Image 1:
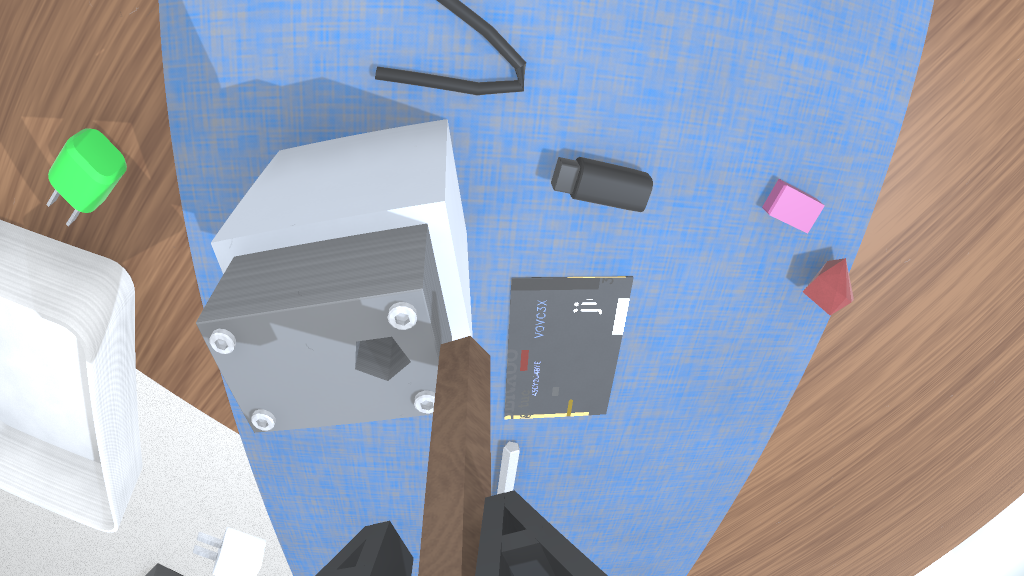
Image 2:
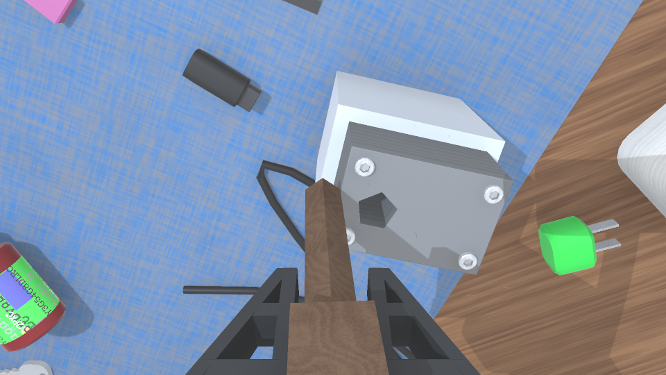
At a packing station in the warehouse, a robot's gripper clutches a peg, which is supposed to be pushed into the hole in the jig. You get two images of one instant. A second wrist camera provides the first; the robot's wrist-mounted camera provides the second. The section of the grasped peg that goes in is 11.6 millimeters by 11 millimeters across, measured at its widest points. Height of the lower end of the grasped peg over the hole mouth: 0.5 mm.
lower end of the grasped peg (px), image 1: [463, 356]
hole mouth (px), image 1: [380, 358]
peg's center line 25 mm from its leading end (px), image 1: [459, 436]
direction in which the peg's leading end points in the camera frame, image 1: [-0.03, -0.53, 0.85]
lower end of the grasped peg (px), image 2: [322, 194]
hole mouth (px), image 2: [376, 211]
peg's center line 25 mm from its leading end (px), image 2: [325, 233]
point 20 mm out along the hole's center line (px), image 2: [381, 240]
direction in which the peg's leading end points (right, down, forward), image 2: [-0.05, -0.43, 0.90]
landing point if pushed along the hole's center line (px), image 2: [322, 193]
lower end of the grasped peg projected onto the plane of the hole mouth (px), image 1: [463, 354]
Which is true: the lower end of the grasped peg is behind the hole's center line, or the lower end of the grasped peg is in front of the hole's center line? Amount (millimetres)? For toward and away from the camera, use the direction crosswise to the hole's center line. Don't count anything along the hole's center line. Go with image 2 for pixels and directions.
7.7 mm in front
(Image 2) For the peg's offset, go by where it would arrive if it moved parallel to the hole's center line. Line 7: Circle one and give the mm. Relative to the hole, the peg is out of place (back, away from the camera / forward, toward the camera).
Forward, toward the camera, 7.7 mm
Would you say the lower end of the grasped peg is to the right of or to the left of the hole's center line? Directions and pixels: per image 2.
left
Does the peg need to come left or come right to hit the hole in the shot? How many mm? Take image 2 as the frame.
Right, 17.5 mm
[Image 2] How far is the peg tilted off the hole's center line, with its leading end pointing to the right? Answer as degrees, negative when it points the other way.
-3
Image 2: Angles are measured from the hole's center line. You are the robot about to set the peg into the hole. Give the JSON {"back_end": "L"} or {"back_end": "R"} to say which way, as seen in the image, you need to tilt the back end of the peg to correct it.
{"back_end": "L"}
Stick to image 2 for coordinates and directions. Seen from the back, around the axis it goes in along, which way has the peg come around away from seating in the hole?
Counterclockwise
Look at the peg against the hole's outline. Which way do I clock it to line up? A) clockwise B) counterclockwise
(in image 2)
A
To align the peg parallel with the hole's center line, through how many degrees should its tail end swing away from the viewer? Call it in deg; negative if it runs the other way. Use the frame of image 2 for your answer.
-3
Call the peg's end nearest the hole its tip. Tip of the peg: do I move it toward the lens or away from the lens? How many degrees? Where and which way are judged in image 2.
Away from the lens, 3°
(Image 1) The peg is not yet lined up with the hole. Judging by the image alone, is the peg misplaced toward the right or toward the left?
Toward the right
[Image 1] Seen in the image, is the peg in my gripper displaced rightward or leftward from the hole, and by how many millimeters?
Rightward, 19.0 mm
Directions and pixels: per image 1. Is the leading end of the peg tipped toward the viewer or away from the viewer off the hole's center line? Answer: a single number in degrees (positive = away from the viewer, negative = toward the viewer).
1
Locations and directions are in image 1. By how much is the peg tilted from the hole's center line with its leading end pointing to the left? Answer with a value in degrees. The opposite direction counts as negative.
-4
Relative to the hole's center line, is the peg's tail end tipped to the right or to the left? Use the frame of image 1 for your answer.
left
